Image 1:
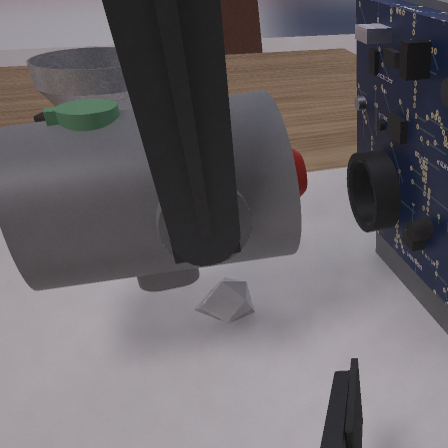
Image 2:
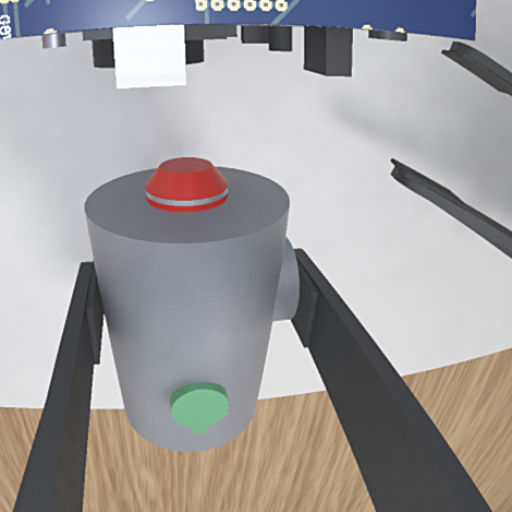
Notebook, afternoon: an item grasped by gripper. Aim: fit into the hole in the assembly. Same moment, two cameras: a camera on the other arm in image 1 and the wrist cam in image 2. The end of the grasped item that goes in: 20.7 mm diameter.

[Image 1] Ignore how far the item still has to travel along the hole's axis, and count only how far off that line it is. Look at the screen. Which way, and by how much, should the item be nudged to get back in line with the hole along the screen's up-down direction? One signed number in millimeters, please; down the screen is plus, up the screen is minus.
+10.2 mm
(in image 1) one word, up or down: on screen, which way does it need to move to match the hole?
down
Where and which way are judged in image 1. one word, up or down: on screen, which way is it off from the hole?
up
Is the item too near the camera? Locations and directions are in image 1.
Yes
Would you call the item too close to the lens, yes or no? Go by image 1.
Yes
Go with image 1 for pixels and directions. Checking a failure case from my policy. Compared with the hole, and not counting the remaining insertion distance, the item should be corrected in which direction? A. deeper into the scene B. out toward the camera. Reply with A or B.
A
